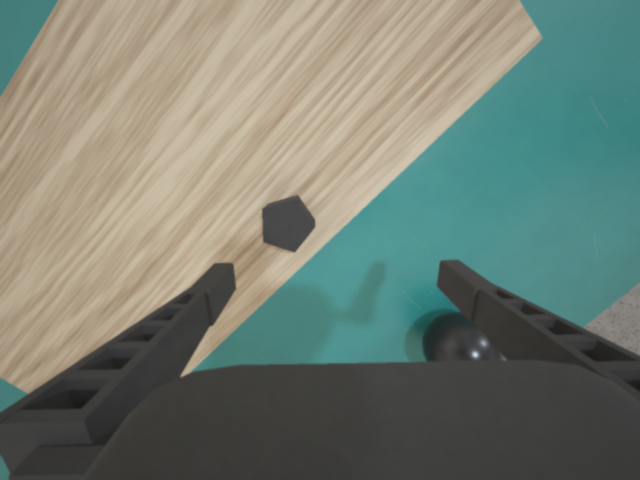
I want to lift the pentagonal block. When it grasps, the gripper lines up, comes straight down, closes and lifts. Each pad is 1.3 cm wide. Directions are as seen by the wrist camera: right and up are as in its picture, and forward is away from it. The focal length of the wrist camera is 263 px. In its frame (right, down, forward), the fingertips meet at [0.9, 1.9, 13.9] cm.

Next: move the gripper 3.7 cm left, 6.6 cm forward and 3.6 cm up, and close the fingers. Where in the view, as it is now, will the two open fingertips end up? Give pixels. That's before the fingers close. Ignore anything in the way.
[215, 218] and [352, 217]

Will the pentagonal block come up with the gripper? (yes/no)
yes

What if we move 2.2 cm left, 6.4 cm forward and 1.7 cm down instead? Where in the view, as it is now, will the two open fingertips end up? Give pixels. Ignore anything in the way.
[233, 287] and [372, 285]

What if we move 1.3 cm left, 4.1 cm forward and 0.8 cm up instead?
[236, 256] and [392, 254]
